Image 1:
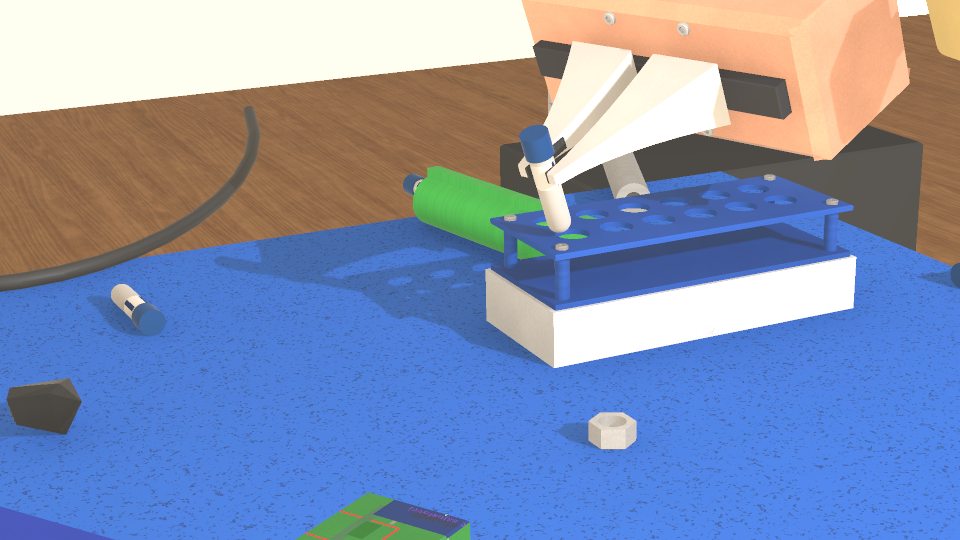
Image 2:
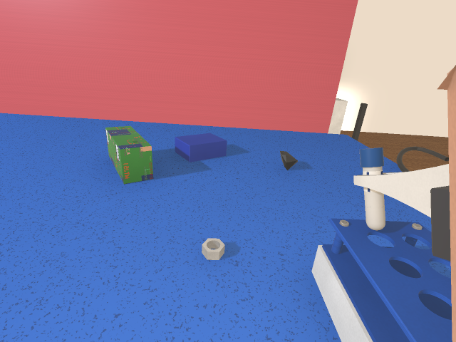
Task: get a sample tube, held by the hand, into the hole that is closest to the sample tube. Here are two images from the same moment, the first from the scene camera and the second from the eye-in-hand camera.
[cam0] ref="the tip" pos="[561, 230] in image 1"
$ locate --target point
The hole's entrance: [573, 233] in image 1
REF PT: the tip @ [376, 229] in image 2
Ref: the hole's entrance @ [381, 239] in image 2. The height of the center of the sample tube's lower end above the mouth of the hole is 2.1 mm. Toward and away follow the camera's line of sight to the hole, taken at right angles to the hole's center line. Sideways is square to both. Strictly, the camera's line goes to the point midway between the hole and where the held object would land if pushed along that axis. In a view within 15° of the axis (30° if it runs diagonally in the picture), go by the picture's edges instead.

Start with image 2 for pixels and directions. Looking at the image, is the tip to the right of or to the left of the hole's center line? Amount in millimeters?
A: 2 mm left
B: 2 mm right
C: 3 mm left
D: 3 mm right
C
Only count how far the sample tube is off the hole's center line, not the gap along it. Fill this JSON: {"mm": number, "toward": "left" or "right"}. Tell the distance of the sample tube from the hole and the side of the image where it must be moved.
{"mm": 3, "toward": "right"}
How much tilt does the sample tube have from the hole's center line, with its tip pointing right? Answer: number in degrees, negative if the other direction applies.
19
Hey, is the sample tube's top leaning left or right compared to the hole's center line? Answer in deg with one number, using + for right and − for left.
-19
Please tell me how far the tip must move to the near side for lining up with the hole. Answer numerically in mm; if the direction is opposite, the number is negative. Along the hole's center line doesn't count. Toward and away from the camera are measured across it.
3
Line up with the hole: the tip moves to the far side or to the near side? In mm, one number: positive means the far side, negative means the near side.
-3
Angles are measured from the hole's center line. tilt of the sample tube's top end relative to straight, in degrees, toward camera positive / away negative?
-10°
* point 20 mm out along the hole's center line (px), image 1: [573, 179]
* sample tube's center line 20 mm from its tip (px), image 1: [548, 183]
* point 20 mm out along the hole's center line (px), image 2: [394, 204]
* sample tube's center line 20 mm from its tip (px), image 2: [373, 190]
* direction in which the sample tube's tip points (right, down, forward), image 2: [0.10, 0.99, 0.05]
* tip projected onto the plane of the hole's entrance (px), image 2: [374, 233]
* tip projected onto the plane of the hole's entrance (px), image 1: [561, 236]
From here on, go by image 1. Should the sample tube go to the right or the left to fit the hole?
It should go to the right.
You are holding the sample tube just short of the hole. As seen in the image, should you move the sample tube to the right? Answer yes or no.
Yes
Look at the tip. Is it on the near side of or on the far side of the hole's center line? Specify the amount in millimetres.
3 mm to the near side
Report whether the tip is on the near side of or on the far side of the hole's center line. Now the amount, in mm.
3 mm to the near side
